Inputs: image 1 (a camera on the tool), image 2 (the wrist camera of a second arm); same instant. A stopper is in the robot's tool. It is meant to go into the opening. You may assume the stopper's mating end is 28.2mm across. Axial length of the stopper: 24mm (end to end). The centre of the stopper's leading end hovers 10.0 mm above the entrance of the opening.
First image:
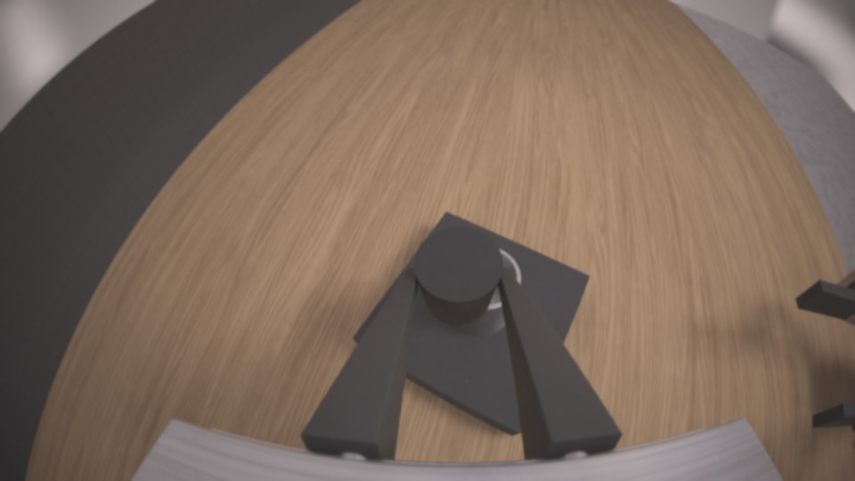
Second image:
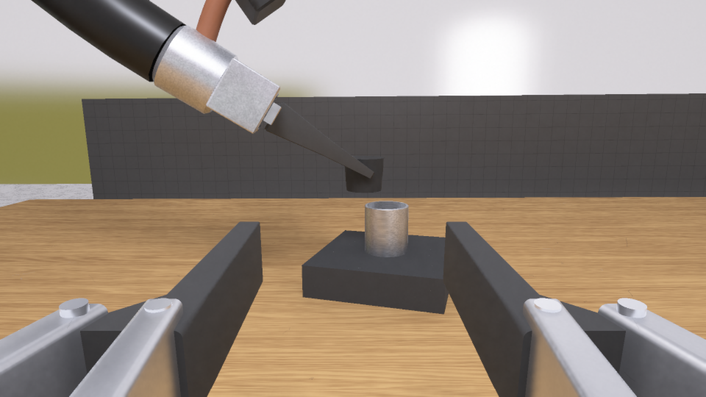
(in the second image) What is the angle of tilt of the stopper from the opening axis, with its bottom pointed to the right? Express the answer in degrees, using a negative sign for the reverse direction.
-0.5
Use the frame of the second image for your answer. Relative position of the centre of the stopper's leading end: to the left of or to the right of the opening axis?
Left
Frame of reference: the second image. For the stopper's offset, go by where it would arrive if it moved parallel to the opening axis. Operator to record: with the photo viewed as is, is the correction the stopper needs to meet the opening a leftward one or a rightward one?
Rightward
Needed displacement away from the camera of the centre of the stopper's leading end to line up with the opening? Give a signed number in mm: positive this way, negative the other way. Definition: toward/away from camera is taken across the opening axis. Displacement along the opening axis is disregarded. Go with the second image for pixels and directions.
-8
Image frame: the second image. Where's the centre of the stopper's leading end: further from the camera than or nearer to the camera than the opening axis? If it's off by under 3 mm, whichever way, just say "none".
Further
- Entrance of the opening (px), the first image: [485, 275]
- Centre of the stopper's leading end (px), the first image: [457, 294]
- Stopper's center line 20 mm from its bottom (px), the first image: [458, 268]
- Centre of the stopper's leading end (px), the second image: [363, 189]
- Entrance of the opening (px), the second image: [386, 205]
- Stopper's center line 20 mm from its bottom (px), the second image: [364, 163]
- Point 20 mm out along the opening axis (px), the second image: [386, 178]
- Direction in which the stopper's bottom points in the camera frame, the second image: [0.00, 0.98, 0.18]
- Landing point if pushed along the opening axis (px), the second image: [363, 202]
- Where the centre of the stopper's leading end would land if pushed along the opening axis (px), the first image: [457, 305]
